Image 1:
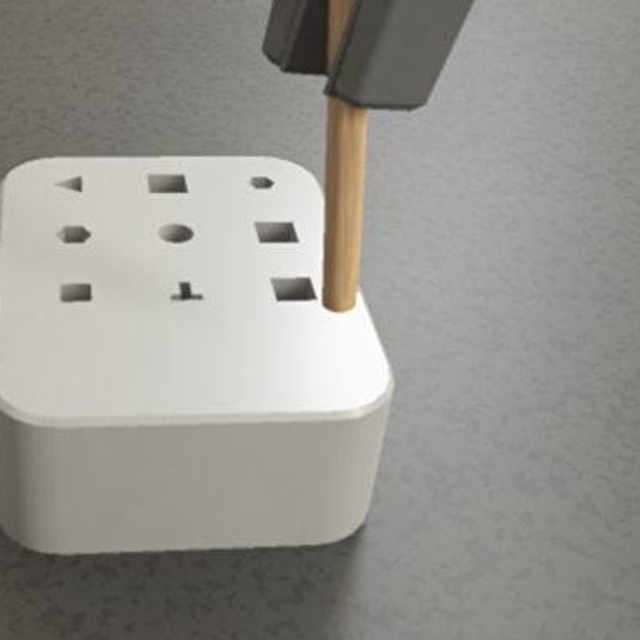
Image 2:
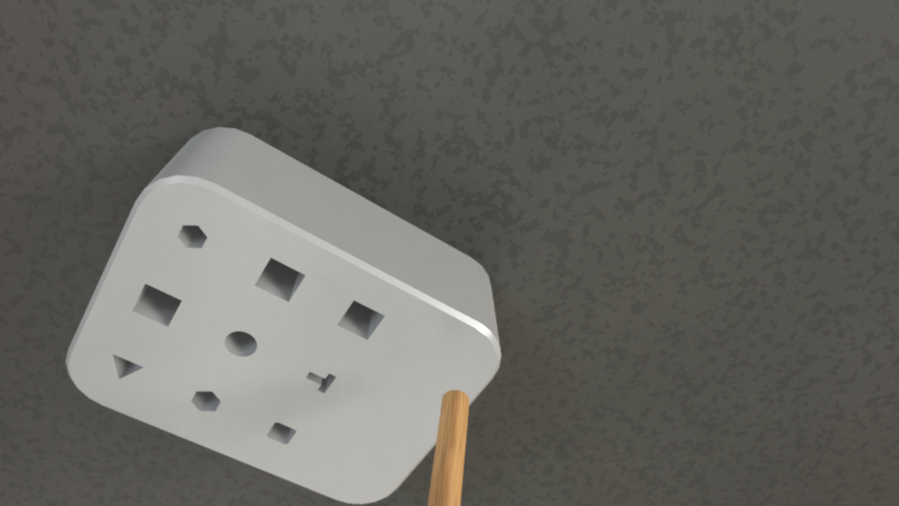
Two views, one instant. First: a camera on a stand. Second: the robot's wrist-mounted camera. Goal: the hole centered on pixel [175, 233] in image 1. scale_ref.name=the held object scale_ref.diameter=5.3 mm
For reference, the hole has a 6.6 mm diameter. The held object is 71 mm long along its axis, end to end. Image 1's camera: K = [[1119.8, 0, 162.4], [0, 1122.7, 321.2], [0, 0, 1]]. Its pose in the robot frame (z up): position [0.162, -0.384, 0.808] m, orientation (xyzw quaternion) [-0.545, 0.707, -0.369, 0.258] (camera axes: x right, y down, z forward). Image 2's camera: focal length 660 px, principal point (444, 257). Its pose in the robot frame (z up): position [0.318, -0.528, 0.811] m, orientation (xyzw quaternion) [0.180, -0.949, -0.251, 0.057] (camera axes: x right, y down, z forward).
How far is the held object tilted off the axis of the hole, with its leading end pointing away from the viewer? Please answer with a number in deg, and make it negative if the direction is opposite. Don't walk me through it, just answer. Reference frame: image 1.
-4

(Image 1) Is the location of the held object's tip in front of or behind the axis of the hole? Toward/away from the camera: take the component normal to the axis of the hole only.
In front

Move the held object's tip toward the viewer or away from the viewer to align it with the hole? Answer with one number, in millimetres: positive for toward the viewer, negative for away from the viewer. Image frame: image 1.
-34.7

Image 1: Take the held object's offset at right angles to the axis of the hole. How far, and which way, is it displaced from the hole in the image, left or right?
27.2 mm right

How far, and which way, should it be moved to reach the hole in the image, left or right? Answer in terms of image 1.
27.2 mm left
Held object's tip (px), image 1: (338, 305)
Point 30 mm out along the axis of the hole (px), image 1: (184, 76)
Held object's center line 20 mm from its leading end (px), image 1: (343, 180)
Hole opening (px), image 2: (241, 344)
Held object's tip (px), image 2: (455, 398)
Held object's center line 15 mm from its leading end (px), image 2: (449, 458)
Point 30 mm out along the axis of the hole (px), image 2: (195, 454)
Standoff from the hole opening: 11.9 mm
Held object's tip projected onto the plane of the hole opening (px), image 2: (454, 359)
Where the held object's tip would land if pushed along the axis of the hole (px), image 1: (328, 369)
